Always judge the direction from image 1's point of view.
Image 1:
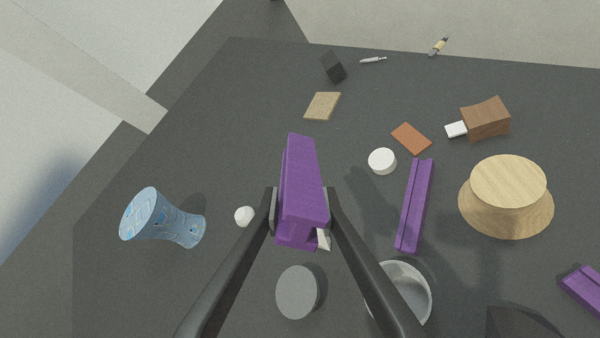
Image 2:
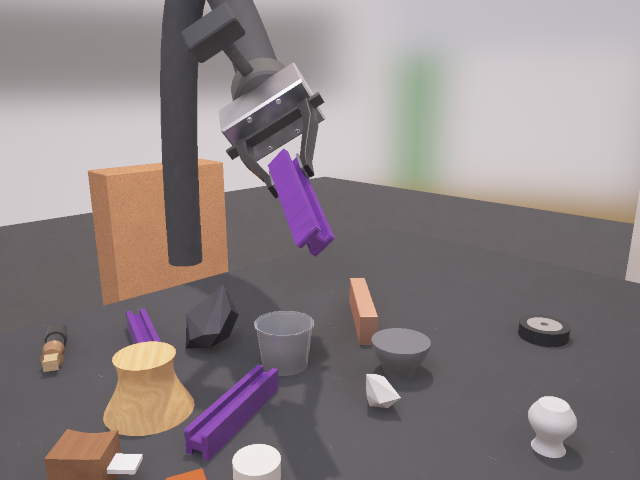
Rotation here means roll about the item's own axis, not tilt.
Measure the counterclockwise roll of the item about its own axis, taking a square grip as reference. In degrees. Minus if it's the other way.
-17
